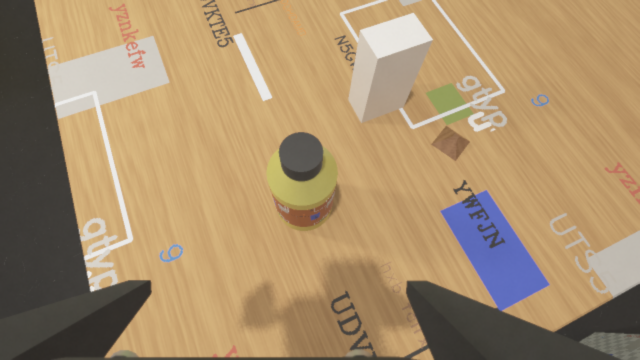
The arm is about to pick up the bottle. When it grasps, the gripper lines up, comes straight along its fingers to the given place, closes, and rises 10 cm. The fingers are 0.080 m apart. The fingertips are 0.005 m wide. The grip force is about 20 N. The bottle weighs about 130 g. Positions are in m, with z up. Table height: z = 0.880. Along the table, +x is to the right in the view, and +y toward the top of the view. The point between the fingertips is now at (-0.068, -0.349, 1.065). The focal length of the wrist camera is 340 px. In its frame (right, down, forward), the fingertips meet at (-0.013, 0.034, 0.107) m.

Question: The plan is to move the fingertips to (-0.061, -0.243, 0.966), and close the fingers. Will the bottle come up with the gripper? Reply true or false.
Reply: true

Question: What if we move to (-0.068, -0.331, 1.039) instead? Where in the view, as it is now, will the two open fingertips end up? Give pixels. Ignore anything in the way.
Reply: (188, 243) and (385, 244)

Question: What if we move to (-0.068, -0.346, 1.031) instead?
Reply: (189, 284) and (384, 285)

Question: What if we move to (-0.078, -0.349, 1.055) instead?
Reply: (134, 288) and (370, 289)
